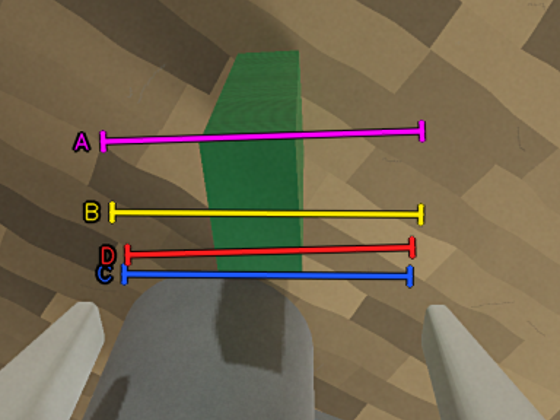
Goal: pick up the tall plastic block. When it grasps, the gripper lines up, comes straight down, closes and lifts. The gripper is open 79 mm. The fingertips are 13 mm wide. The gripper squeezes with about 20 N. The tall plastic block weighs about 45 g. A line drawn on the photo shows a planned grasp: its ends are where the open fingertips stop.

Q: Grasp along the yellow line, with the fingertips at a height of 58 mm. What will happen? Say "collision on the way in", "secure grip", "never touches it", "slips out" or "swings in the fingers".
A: secure grip
